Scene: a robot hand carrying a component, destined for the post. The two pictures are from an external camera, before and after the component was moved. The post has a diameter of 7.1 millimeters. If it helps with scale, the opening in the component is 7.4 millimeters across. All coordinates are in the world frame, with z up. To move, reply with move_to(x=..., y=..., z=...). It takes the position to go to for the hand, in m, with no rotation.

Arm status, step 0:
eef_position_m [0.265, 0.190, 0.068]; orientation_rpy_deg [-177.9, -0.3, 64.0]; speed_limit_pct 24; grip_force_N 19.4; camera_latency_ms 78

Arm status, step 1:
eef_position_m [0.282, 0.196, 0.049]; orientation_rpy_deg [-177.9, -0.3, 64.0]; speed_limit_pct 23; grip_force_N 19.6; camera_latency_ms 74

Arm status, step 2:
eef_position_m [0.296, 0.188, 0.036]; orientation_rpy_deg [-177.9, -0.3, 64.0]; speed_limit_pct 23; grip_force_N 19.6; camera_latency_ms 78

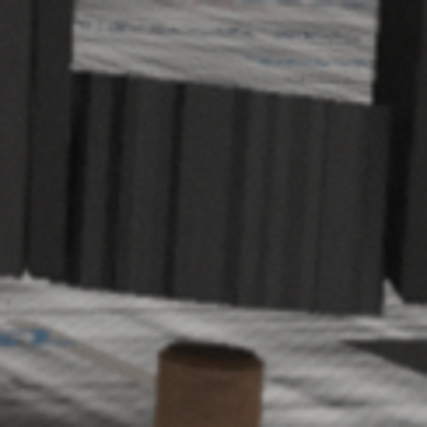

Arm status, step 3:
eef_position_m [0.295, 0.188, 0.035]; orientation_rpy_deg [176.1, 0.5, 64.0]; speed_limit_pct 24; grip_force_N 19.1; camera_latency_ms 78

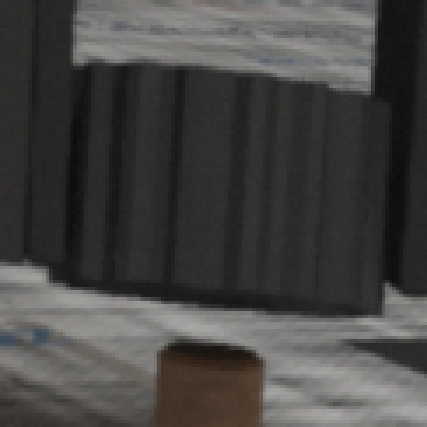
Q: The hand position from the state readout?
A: [0.295, 0.188, 0.035]
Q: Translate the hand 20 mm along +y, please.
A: move_to(x=0.295, y=0.208, z=0.035)
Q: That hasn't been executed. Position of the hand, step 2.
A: [0.296, 0.188, 0.036]
